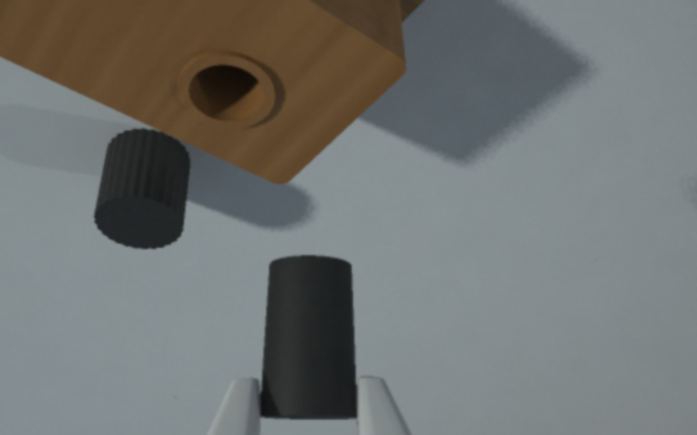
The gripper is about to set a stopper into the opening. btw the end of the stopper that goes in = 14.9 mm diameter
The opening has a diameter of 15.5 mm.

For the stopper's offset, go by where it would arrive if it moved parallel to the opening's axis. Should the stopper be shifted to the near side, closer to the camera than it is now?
No

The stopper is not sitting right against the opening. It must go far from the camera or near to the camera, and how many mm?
Far from the camera, by 6 mm.

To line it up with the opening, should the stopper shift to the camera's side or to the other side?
the other side

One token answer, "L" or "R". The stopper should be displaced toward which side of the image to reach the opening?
L

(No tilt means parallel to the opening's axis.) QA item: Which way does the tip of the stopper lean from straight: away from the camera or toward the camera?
The tip leans 20° toward the camera.

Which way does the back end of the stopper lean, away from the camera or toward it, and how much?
Away from the camera, 20 degrees.
